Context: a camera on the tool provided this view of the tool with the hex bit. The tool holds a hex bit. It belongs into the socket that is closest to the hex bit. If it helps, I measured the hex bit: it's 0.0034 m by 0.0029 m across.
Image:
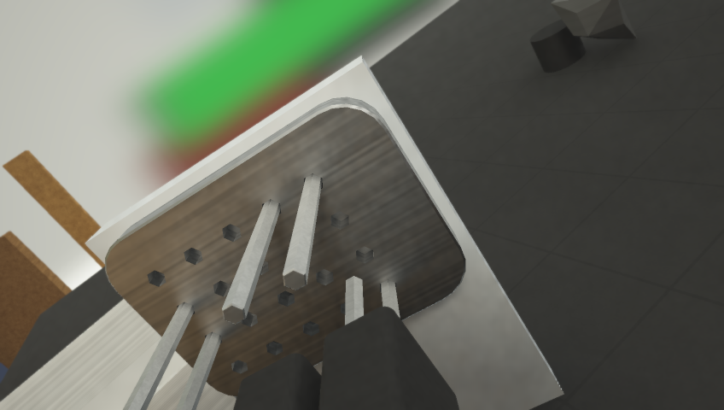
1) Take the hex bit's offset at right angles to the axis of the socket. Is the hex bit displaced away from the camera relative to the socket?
No
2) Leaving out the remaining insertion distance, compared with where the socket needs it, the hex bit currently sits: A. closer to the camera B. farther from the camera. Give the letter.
A
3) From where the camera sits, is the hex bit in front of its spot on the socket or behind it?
in front
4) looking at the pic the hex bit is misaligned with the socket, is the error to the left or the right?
to the left
